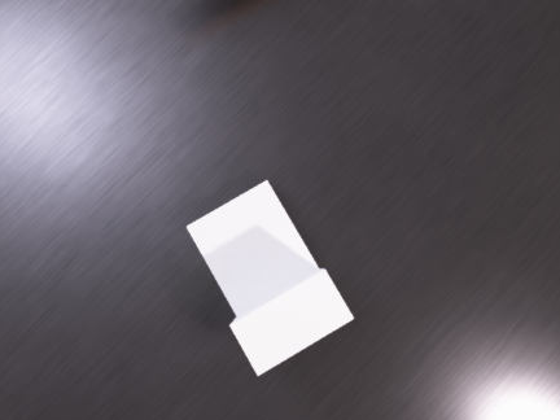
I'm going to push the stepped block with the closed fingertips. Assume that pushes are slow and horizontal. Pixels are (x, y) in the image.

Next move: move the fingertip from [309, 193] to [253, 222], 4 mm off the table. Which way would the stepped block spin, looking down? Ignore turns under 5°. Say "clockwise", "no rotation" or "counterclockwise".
counterclockwise

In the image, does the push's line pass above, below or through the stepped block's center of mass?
Above it

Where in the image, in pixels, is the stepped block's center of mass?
[276, 291]

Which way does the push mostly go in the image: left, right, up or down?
left
